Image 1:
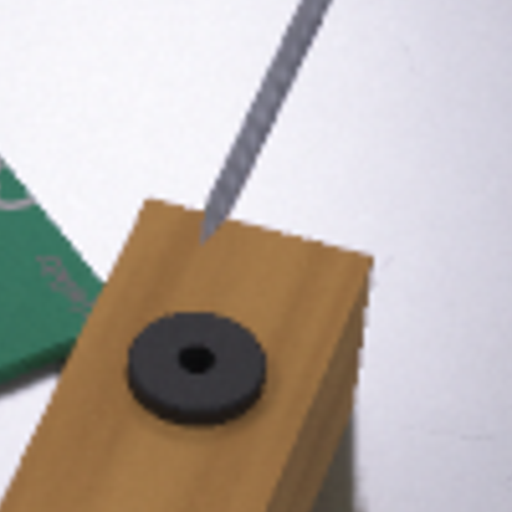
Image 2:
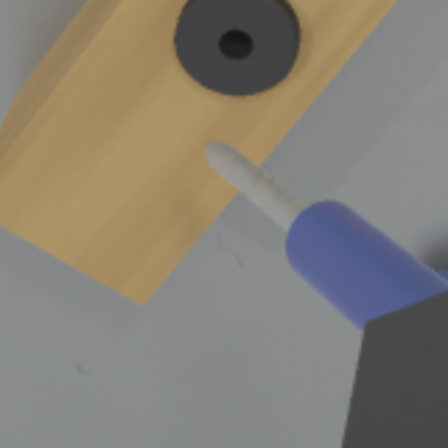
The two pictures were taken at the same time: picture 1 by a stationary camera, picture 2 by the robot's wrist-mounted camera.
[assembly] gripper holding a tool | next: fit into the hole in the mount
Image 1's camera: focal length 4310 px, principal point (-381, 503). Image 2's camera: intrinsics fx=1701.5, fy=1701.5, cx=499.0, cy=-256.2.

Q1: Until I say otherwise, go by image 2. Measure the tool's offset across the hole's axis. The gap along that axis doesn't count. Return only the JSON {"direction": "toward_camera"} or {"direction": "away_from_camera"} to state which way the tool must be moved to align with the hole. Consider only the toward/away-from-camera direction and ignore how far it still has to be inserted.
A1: {"direction": "toward_camera"}
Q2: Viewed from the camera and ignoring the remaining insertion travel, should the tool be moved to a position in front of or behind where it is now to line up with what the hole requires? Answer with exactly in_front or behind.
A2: in_front
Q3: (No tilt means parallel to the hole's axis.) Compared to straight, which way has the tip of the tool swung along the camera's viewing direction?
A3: Away from the camera
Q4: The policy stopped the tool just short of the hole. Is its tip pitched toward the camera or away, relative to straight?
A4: Its tip is pitched away from the camera.
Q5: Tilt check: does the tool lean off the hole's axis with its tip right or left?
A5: Left
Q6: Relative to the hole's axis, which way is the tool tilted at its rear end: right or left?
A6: Right
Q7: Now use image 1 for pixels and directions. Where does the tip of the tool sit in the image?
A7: (202, 242)
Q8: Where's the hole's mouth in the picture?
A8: (197, 359)
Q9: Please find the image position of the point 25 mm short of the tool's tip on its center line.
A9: (296, 42)
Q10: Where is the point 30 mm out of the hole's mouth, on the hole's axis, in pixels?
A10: (213, 173)
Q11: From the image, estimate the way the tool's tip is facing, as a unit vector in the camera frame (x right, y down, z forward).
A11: [-0.35, 0.84, 0.42]
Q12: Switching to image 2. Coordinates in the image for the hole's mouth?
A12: (236, 44)
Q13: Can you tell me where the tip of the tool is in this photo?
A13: (206, 143)
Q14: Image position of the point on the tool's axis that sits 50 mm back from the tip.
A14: (388, 294)
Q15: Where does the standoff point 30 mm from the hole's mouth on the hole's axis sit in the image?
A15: (201, 188)
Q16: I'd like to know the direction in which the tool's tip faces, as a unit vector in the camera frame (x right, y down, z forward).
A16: [-0.48, -0.07, 0.88]
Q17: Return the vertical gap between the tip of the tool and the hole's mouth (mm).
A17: 20.3 mm
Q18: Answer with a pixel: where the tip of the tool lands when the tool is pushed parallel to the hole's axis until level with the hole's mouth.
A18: (229, 50)
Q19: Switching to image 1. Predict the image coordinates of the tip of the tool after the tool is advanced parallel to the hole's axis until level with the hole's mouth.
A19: (191, 366)
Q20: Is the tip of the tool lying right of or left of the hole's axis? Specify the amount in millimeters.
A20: Left, 0.5 mm
